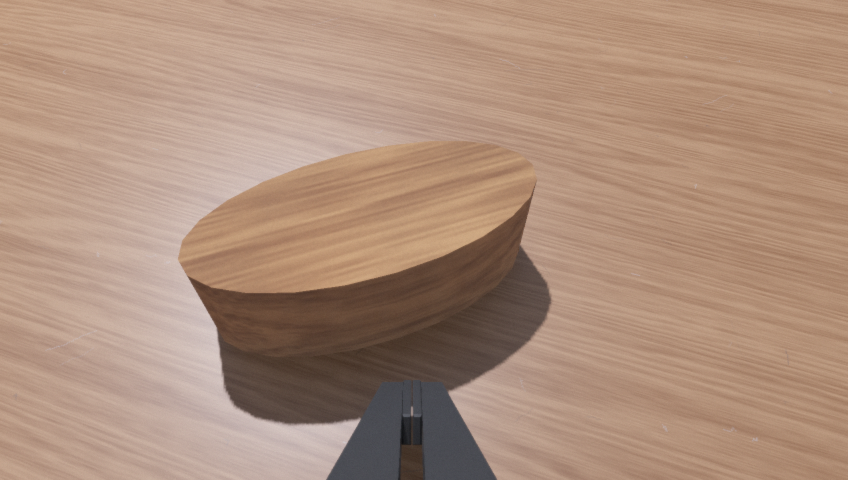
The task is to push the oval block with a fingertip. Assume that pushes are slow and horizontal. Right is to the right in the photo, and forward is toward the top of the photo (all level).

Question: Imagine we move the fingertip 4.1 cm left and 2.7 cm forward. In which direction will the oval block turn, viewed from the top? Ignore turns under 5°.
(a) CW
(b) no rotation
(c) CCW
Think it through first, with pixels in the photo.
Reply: The push goes from (412, 393) to (277, 304).
In the photo, it goes mostly left.
The center of mass is at (372, 246). Projected to the push's height, it's at (374, 265).
The push's line passes below the center of mass.
Pushing left, below the center of mass, turns it clockwise.
Answer: a
